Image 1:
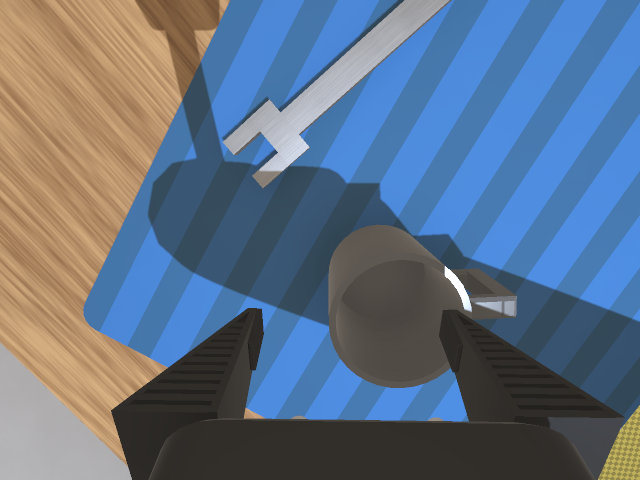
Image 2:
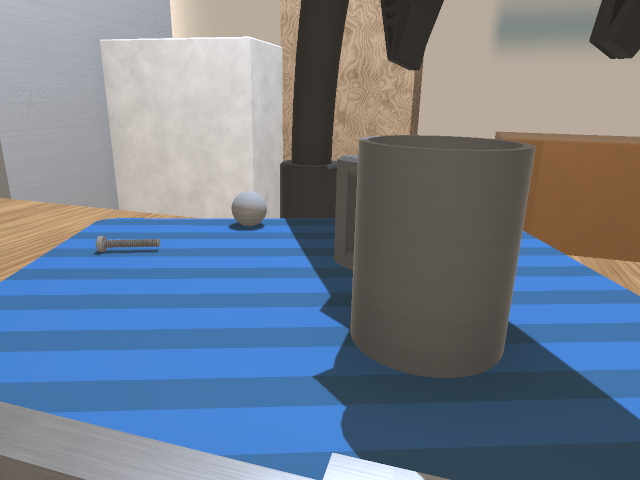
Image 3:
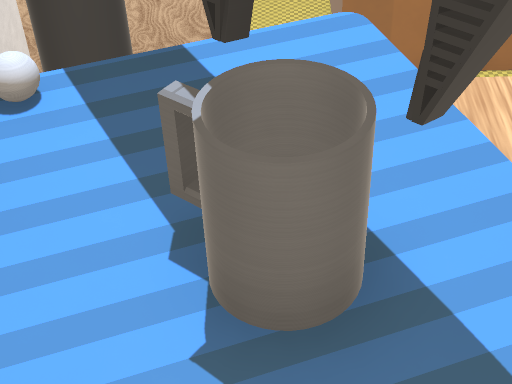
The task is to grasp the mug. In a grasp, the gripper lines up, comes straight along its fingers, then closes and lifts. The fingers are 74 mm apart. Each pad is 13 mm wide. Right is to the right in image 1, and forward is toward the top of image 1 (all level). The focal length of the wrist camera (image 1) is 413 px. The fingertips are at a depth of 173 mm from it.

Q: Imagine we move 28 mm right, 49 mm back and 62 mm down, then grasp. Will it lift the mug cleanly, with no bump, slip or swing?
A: No.

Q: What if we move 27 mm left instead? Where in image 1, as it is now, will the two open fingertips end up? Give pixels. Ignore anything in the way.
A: [200, 320] and [376, 322]

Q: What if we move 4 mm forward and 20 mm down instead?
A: [269, 296] and [429, 297]

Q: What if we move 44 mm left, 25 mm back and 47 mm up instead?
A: [104, 450] and [335, 454]

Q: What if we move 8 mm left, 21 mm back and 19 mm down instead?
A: [253, 347] and [410, 349]
